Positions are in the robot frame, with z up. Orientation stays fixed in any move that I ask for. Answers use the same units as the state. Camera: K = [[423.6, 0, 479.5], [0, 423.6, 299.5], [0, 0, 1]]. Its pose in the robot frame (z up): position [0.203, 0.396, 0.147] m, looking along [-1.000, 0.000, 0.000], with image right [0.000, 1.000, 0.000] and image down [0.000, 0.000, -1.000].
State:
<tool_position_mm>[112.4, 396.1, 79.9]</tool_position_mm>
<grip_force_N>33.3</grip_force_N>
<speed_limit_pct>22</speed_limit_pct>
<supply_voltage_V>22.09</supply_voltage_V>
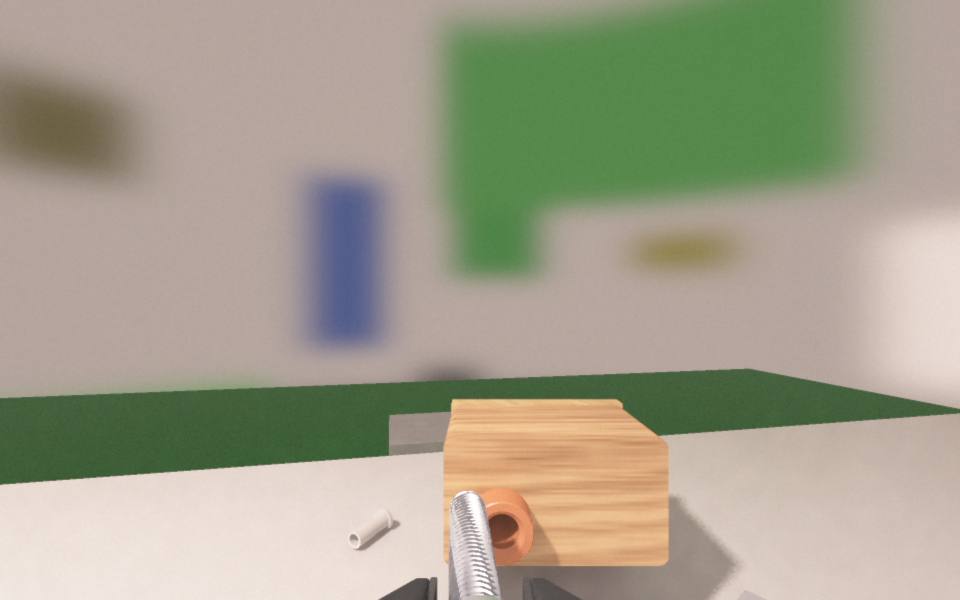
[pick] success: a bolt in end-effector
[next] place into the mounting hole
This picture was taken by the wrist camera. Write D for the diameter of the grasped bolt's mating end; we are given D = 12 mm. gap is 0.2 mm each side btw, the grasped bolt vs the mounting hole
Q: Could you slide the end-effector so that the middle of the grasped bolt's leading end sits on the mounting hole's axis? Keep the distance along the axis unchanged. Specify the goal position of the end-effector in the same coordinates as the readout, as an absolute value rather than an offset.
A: [112.4, 407.9, 66.9]
